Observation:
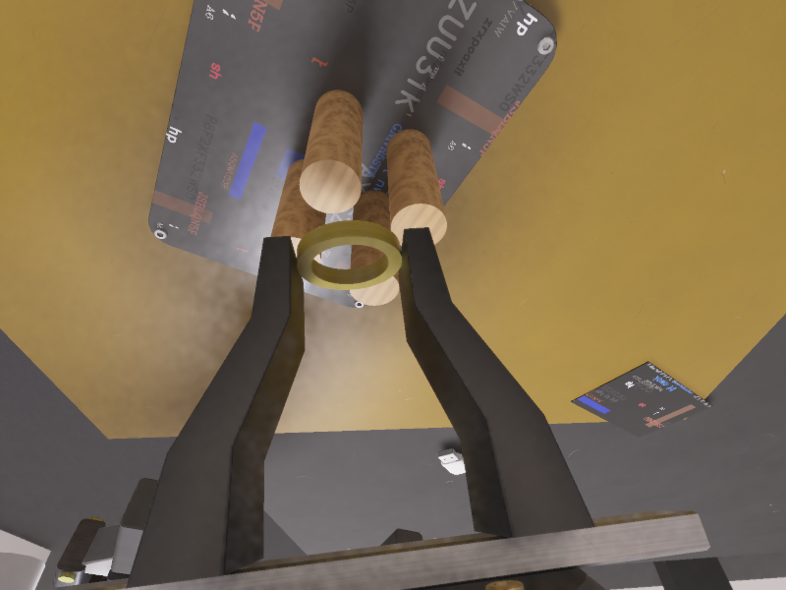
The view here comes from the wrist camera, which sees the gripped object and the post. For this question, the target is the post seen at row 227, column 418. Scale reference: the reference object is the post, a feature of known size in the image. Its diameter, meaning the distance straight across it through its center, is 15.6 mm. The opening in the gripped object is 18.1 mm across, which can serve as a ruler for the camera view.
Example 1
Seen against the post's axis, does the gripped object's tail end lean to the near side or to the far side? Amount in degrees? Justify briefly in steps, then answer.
If it were straight, the gripped object would be seen about 39° from end-on
It's seen about 58° from end-on
Its tail end leans 58 - 39 = 19° to the far side, so its leading end points to the near side
Answer: far side, 19 degrees
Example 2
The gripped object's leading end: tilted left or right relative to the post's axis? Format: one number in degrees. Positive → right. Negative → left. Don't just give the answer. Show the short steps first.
Leading end at (349, 250)
10 mm back along its center line: (351, 287)
If it were straight, that would be at (347, 278)
The difference has a component of 2.9 px right
At about 4.47 px/mm, that's 2.9 / 4.47 = 0.6 mm
Its tail end leans asin(0.6 / 10) = 3° that way, so its leading end points left
Answer: -3
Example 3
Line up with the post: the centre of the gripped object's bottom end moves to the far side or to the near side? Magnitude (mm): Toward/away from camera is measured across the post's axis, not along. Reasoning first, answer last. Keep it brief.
Leading end at (349, 250), post at (418, 227)
Gap along the axis ≈ 17.6 mm
Pushed straight on, it lands at (351, 207)
Its miss has a component of 22.7 px to the near side
Scale that way ≈ 3.05 px/mm
Offset = 22.7 / 3.05 = 7.4 mm
Answer: far side, 7.4 mm
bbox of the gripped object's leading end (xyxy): [296, 219, 399, 275]
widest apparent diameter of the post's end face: 56 px
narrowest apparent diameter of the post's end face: 45 px
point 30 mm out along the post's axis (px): (429, 306)
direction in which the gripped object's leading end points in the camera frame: [-0.11, -0.89, 0.44]
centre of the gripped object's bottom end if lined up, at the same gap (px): (424, 270)
